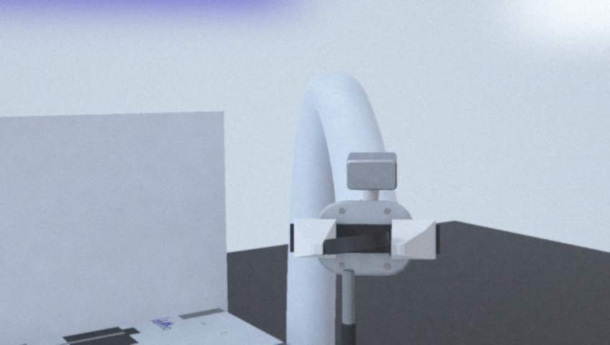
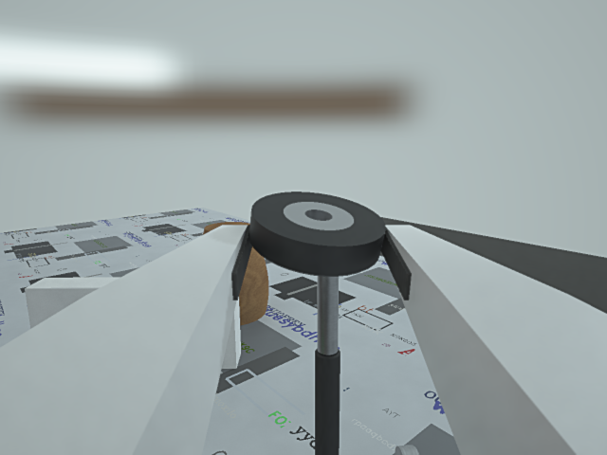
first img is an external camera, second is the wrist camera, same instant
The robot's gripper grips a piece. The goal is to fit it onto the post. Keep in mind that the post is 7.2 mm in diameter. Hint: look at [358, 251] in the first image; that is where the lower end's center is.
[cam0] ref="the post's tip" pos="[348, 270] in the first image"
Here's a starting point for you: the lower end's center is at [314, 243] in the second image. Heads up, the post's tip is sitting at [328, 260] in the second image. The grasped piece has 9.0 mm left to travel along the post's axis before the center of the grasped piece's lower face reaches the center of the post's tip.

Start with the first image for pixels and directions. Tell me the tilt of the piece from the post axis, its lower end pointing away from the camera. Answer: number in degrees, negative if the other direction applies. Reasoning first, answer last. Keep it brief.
If it were straight, the piece would be seen about 77° from end-on
It's seen about 89° from end-on
Its top leans 89 - 77 = 12° farther from the camera, so its lower end points closer to the camera
Answer: -12

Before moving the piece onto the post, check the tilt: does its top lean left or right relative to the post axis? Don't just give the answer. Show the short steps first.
Lower end at [358, 251]
10 mm back along its center line: [356, 235]
If it were straight, that would be at [358, 235]
The difference has a component of 2.0 px left
At about 1.64 px/mm, that's 2.0 / 1.64 = 1.2 mm
Its top leans asin(1.2 / 10) = 7° that way, so its lower end points right
Answer: left

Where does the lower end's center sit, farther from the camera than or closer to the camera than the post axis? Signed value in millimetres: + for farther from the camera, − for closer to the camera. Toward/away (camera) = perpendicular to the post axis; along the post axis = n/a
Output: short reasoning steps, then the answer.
The first image: lower end at [358, 251], post at [348, 270]
The second image: lower end at [314, 243], post at [328, 260]
Let g be the gap along the axis, d the offset away from the first image's camera, and s the offset to the right in the first image
s ≈ 5.7 mm
In the first image it looks 11.4 mm out along the axis: 0.97 g + 0.24 d = 11.4
In the second image it looks 5.2 mm out along the axis: 0.95 g - 0.3 d - 0.04 s = 5.2
Solving: g = 9.1 mm, d = 10.7 mm
Answer: 10.7

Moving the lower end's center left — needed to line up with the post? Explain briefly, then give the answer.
Lower end at [358, 251], post at [348, 270]
Gap along the axis ≈ 9.0 mm
Pushed straight on, it lands at [357, 265]
Its miss has a component of 9.4 px right
Scale that way ≈ 1.66 px/mm
Offset = 9.4 / 1.66 = 5.7 mm
Answer: yes
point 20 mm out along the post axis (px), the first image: [348, 237]
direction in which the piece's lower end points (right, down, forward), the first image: [0.11, 0.99, -0.10]
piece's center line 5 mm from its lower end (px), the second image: [316, 228]
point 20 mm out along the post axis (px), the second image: [328, 201]
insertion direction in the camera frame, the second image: [0.01, 0.98, 0.20]
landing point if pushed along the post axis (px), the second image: [314, 271]

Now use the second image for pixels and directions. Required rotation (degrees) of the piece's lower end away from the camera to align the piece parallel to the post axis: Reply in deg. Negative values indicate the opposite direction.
-11

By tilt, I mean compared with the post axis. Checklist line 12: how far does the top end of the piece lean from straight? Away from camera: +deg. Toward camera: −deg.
-11°
